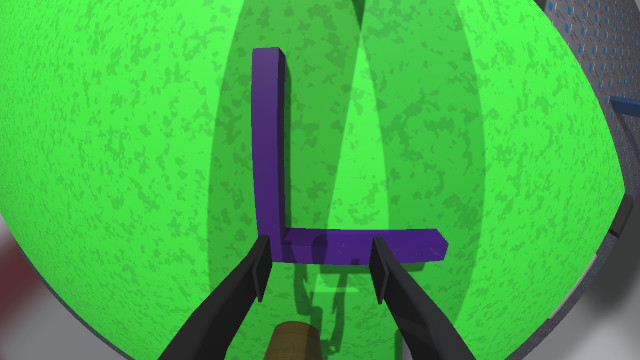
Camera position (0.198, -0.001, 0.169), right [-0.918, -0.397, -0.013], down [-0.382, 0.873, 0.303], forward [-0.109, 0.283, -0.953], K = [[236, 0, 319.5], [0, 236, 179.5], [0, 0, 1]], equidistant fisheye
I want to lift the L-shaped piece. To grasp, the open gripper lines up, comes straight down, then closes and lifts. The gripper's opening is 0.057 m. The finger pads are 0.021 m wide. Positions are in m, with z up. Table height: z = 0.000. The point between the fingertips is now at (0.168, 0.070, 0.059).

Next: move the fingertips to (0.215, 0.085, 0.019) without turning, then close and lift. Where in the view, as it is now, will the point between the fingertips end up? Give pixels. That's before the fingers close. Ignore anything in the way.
(254, 212)

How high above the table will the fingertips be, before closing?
0.019 m

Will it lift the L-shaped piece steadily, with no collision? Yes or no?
Yes

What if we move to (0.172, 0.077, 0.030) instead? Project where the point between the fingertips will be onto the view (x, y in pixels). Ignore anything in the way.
(311, 233)

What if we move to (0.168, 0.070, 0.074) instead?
(320, 269)

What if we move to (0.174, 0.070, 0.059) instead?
(311, 249)

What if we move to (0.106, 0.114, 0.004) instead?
(365, 274)

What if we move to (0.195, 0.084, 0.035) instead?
(276, 232)

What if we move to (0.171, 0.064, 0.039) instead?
(320, 225)
